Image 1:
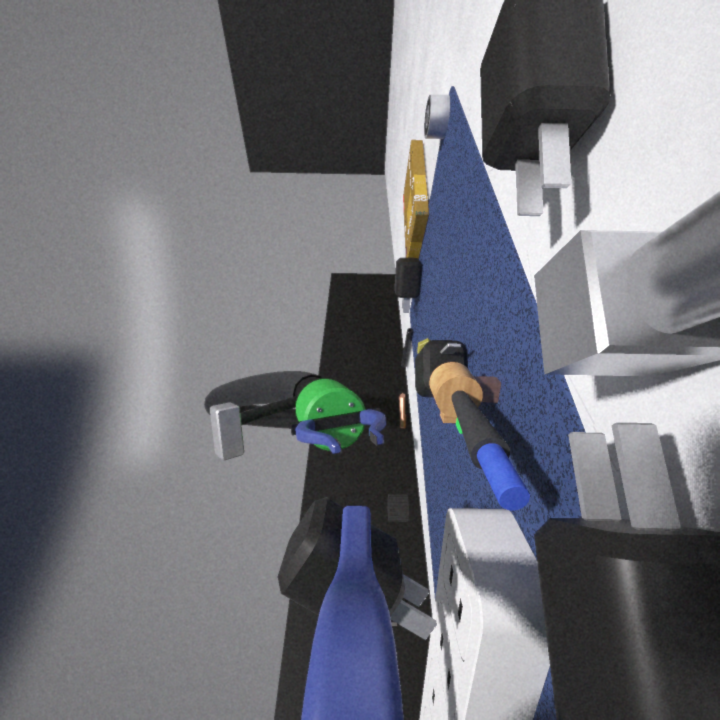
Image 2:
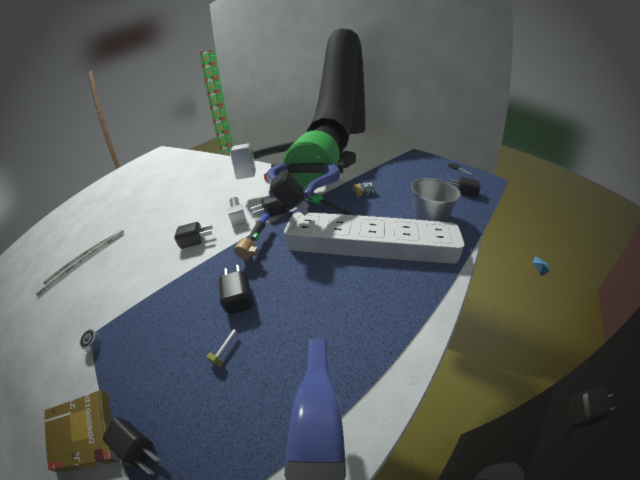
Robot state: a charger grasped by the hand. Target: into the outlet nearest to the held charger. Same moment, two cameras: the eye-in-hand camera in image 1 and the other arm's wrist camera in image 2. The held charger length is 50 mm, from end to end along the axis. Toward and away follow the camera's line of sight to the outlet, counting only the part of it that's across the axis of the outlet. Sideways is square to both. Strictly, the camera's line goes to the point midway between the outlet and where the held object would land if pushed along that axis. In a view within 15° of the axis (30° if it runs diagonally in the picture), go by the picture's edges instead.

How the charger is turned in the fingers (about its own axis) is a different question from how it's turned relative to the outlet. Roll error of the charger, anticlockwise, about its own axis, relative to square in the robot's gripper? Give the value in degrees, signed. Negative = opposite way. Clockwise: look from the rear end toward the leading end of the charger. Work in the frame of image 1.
16
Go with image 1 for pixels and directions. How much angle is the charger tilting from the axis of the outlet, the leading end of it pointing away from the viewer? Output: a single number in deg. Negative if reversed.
22
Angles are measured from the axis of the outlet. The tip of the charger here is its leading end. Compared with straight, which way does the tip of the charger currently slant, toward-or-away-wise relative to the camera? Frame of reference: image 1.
Away from the camera
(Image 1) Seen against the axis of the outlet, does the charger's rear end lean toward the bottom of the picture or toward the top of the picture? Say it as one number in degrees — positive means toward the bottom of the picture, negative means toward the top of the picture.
-23
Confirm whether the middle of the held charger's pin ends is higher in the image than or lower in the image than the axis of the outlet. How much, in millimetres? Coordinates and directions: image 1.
Lower, 6.2 mm
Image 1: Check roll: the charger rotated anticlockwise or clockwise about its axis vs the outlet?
Anticlockwise
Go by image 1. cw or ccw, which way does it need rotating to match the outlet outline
cw
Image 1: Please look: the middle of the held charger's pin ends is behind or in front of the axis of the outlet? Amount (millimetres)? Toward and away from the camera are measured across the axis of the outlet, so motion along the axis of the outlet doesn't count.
In front, 4.9 mm
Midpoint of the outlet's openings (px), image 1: [455, 592]
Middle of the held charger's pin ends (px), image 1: [427, 613]
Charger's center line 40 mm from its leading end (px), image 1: [324, 552]
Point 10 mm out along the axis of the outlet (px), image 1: [426, 591]
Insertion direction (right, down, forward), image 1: [1.00, 0.02, 0.00]
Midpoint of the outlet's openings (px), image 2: [306, 223]
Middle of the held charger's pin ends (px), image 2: [306, 211]
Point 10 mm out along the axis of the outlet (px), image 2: [305, 216]
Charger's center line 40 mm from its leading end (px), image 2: [283, 185]
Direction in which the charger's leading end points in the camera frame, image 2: [0.59, 0.62, 0.51]
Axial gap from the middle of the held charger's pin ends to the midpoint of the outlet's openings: 11.0 mm
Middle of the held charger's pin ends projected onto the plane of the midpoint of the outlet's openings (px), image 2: [307, 219]
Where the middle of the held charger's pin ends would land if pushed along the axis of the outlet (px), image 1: [461, 614]
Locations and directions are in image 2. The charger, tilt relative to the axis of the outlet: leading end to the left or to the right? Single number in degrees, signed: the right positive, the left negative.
32
